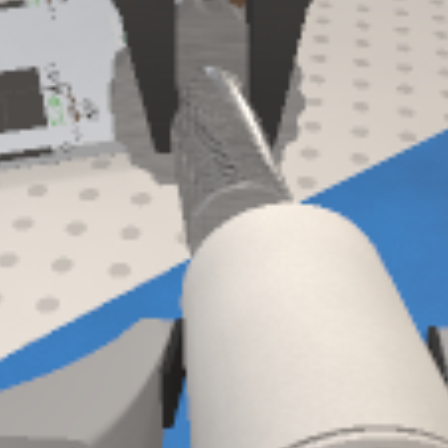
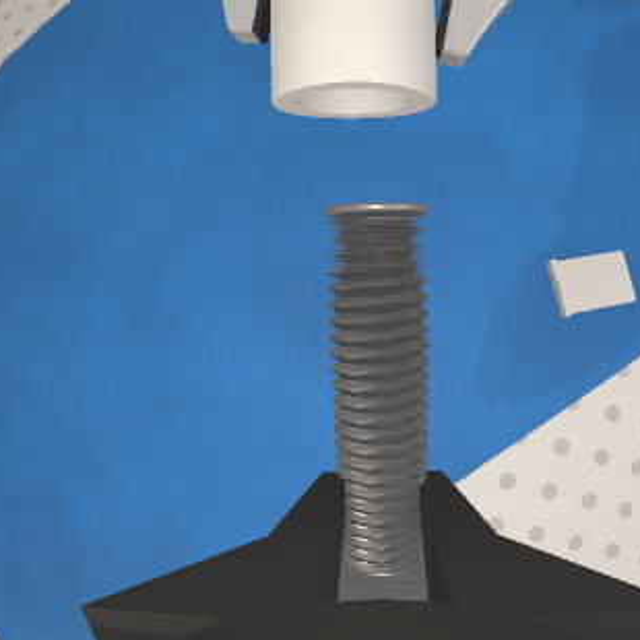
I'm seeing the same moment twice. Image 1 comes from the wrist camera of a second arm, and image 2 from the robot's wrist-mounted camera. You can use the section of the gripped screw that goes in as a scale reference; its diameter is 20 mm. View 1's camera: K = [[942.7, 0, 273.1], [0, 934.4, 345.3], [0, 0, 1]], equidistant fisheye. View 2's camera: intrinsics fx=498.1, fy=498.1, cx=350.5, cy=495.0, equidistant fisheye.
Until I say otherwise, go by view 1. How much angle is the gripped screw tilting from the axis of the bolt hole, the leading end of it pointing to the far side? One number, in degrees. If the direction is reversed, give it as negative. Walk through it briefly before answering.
Leading end at (245, 237)
50 mm back along its center line: (218, 140)
If it were straight, that would be at (224, 147)
The difference has a component of 7.8 px to the near side
At about 4.38 px/mm, that's 7.8 / 4.38 = 1.8 mm
Its tail end leans asin(1.8 / 50) = 2° that way, so its leading end points to the far side
Final answer: +2
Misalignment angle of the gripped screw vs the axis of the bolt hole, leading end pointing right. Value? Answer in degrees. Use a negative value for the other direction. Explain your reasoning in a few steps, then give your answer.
Leading end at (245, 237)
50 mm back along its center line: (218, 140)
If it were straight, that would be at (224, 147)
The difference has a component of 4.4 px left
At about 4.68 px/mm, that's 4.4 / 4.68 = 0.9 mm
Its tail end leans asin(0.9 / 50) = 1° that way, so its leading end points right
Final answer: +1
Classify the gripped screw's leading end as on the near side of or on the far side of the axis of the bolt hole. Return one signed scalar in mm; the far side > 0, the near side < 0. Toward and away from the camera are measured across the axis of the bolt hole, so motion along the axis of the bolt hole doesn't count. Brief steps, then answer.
View 1: leading end at (245, 237), bolt hole at (284, 297)
View 2: leading end at (376, 206), bolt hole at (354, 102)
Let g be the gap along the axis, d the offset away from view 1's camera, and s the offset to the right in view 1
s ≈ -3.5 mm
In view 1 it looks 11.4 mm out along the axis: 0.47 g - 0.88 d - 0.02 s = 11.4
In view 2 it looks 20.2 mm out along the axis: 0.97 g + 0.24 d - 0.05 s = 20.2
Solving: g = 21.0 mm, d = -1.6 mm
Final answer: -1.6
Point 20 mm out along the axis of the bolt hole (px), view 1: (268, 243)
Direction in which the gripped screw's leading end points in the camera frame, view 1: [0.14, 0.52, -0.84]
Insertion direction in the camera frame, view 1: [0.12, 0.50, -0.86]
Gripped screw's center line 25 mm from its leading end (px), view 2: (379, 332)
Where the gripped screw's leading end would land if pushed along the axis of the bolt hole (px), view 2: (374, 101)
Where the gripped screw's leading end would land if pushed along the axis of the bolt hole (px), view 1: (258, 293)
